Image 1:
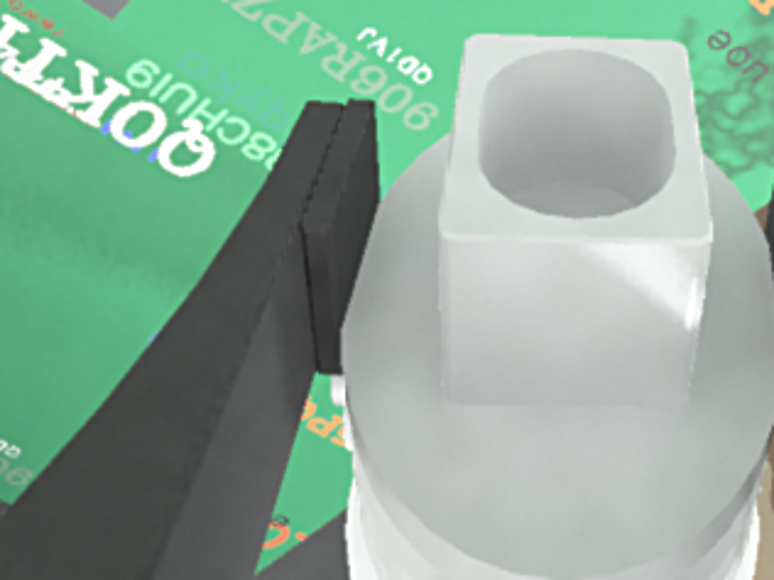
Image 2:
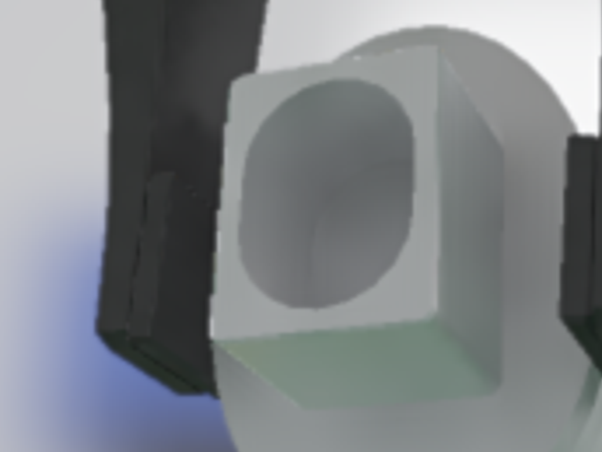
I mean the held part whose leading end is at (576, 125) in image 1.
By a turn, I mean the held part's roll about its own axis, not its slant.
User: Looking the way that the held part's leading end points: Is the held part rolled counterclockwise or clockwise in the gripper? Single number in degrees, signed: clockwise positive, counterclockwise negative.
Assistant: 3.2
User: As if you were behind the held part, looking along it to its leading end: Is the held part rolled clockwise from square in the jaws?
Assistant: yes
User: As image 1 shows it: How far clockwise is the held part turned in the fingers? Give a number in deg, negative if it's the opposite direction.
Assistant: -3.2
